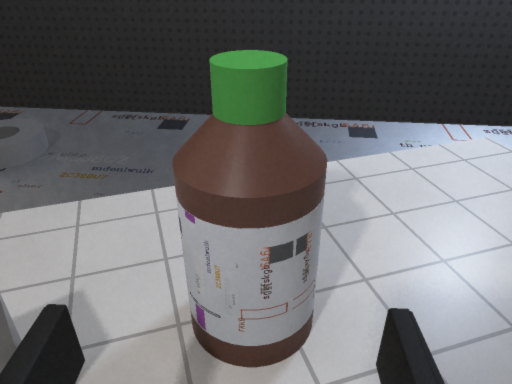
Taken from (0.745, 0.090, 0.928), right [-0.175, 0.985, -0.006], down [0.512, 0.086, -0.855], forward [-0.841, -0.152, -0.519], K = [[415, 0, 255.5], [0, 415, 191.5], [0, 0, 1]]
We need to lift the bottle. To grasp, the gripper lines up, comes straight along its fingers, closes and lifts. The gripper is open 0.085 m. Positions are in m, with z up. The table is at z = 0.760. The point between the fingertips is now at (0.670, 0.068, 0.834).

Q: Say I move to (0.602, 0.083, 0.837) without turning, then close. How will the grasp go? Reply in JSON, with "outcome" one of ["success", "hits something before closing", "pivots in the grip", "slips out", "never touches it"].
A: {"outcome": "hits something before closing"}

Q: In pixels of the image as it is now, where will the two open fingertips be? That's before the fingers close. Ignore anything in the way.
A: (197, 201) and (406, 202)

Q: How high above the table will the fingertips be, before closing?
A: 0.077 m

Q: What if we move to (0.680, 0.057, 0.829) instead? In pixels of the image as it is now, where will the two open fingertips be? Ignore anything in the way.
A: (21, 367) and (335, 372)

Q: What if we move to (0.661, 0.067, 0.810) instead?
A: (102, 360) and (362, 364)
